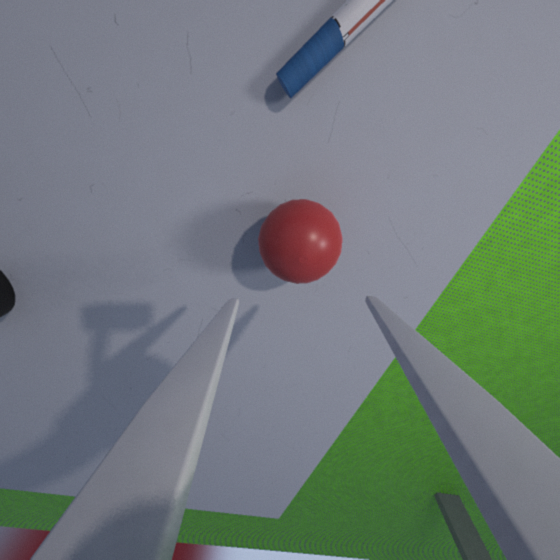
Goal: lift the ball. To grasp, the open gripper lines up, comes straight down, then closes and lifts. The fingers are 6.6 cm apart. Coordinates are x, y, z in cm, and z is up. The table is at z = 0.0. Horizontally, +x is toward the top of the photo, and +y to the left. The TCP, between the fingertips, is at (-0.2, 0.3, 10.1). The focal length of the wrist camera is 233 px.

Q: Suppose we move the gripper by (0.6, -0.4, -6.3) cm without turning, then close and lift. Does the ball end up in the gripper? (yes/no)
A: yes
